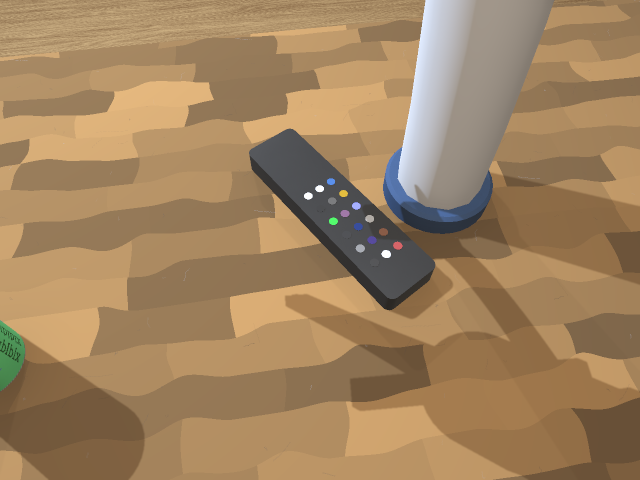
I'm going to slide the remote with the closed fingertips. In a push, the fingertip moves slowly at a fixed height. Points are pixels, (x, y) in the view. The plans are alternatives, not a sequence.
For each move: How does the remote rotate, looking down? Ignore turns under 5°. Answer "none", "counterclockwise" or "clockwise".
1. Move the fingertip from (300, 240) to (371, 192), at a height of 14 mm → counterclockwise
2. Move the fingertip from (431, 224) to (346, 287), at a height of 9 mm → clockwise
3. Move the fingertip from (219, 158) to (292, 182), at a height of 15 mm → clockwise
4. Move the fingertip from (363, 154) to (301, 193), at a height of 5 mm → counterclockwise
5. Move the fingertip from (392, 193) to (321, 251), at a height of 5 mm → clockwise
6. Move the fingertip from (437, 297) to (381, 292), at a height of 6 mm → clockwise
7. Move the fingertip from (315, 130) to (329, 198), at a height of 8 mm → counterclockwise
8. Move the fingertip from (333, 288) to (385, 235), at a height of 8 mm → counterclockwise
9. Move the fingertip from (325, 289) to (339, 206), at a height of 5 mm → counterclockwise
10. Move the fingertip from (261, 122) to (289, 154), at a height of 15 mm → none
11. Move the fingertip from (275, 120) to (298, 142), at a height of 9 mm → none
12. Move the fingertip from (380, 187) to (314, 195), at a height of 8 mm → counterclockwise
